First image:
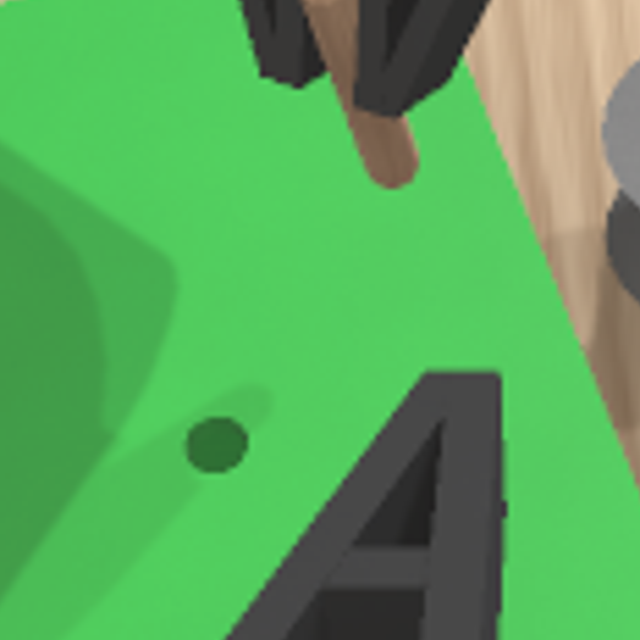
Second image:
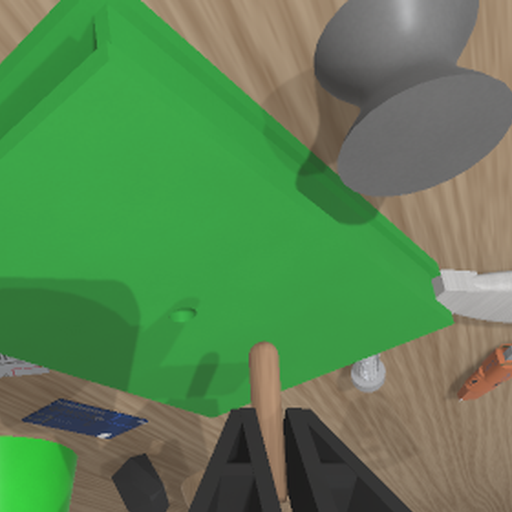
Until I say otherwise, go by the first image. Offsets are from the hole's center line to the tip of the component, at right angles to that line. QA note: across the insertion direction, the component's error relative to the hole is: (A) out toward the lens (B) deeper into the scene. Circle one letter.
B
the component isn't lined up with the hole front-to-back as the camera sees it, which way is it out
back, away from the camera
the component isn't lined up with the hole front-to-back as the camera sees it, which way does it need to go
forward, toward the camera
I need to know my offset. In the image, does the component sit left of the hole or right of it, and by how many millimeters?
Right of it, 27.5 mm
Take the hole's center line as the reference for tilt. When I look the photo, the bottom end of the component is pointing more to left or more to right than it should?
right
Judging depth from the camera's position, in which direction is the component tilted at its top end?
Away from the camera's position
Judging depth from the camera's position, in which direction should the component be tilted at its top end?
Toward the camera's position
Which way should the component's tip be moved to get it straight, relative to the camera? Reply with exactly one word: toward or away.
away
